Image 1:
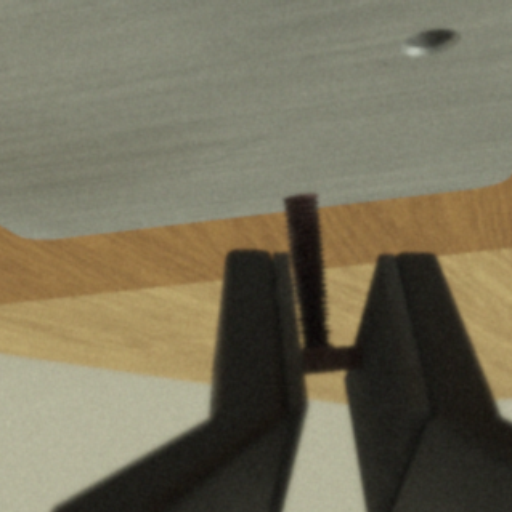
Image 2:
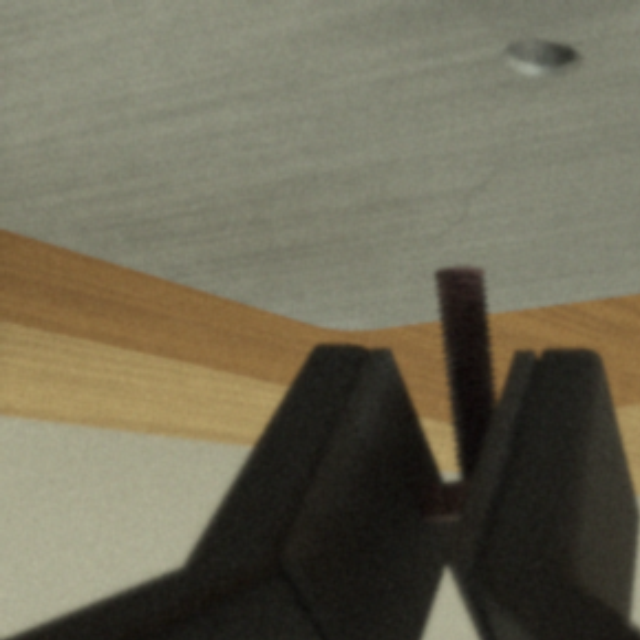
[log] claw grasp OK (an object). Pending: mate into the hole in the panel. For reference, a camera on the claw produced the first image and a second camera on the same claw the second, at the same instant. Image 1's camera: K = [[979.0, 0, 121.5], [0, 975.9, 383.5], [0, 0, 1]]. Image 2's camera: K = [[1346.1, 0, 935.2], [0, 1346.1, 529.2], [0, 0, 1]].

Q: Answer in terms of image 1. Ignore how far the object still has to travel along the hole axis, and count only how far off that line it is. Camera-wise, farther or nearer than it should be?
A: Farther

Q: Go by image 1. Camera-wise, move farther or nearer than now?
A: Nearer

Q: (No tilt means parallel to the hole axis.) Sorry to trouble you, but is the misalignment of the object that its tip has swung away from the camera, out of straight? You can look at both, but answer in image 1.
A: No

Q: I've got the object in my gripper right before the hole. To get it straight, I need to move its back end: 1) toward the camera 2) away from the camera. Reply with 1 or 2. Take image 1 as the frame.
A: 1

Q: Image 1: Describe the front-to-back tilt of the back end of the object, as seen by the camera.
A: Leaning away from the camera

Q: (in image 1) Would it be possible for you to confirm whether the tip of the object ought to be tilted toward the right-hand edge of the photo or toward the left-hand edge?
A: It ought to be tilted toward the right-hand edge.

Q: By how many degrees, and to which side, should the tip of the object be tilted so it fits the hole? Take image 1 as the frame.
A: 2° to the right

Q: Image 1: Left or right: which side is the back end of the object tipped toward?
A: Right

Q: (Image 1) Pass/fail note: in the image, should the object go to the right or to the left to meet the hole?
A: To the right

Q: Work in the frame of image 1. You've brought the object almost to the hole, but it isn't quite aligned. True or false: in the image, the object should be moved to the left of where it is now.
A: False
